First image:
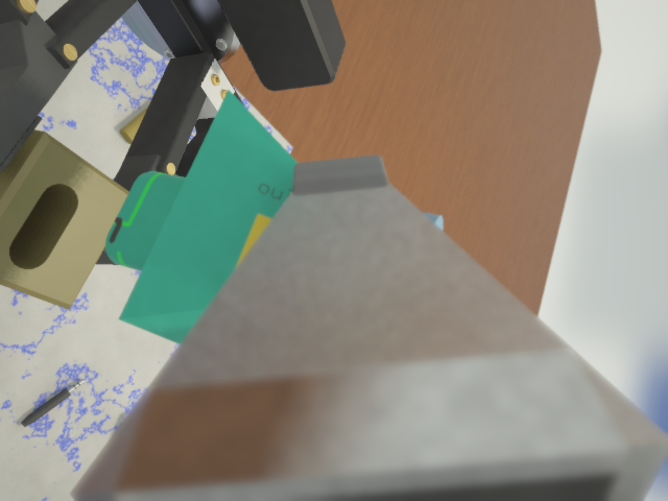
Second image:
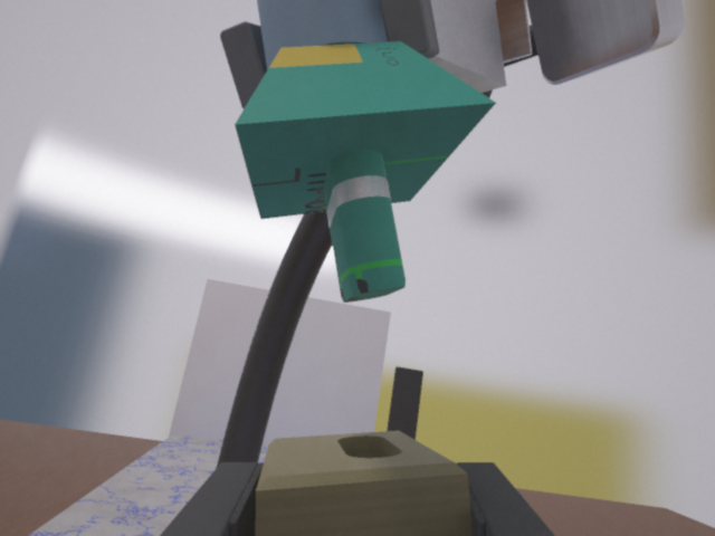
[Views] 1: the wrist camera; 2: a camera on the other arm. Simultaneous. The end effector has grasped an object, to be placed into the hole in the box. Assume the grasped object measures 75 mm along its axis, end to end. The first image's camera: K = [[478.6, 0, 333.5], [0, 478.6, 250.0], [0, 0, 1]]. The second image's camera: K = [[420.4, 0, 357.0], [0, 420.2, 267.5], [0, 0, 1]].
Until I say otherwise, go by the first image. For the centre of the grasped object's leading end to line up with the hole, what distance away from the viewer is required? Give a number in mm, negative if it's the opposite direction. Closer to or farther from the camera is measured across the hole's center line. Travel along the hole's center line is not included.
-1.3
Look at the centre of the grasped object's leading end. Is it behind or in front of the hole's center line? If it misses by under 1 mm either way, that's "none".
Behind
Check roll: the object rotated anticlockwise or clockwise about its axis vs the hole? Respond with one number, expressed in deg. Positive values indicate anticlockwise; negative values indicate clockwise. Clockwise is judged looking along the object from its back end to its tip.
-1
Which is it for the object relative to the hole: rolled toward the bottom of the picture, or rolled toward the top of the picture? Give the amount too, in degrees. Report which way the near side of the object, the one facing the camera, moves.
1 degree up
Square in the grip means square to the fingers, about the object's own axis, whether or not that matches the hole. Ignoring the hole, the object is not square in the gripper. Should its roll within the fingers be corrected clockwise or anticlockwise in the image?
Clockwise
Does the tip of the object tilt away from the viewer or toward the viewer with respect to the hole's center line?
Toward
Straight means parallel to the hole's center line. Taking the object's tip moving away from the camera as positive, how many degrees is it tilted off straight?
-9°
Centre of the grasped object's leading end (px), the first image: [134, 216]
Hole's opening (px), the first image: [45, 226]
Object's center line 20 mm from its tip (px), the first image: [199, 232]
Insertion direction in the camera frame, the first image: [-0.86, -0.22, 0.46]
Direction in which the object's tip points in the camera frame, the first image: [-0.93, -0.21, 0.31]
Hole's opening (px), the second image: [367, 445]
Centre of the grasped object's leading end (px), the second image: [371, 295]
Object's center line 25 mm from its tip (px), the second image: [351, 182]
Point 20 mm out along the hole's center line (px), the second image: [363, 350]
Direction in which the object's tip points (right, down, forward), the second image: [0.17, 0.98, -0.13]
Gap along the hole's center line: 31.0 mm
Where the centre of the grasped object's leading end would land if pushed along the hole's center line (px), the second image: [378, 453]
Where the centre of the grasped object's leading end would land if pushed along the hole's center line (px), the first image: [61, 195]
